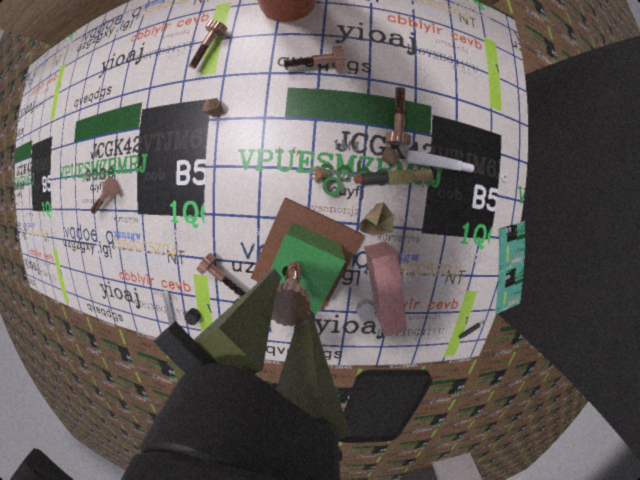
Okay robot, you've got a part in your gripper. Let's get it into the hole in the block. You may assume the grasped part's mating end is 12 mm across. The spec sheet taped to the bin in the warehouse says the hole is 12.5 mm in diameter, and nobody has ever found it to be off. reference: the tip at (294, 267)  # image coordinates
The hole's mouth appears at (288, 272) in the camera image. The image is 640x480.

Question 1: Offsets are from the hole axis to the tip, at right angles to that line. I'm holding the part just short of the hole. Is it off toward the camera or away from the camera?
It's off toward the camera.
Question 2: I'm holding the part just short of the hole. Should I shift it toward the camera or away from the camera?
I should shift it away from the camera.
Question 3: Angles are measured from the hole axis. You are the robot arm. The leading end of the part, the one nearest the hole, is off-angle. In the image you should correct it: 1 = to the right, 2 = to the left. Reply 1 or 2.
1
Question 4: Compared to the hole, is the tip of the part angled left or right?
Left.
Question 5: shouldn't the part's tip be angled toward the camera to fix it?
no
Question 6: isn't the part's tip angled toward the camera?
yes
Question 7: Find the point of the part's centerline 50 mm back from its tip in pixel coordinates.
(290, 295)
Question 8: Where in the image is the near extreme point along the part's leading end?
(296, 261)
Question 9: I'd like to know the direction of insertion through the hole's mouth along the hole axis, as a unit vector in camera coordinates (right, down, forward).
[0.00, -0.24, 0.97]
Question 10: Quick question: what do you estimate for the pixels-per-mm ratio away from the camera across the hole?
1.0
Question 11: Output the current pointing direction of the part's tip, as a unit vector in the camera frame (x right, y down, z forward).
[-0.03, -0.28, 0.96]
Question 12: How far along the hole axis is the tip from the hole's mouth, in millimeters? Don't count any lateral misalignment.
8 mm
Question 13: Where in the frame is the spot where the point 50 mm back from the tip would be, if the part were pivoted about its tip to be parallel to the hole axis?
(287, 292)
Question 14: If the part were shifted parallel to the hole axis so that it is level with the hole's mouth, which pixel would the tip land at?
(295, 264)
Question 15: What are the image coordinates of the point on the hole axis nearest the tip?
(287, 275)
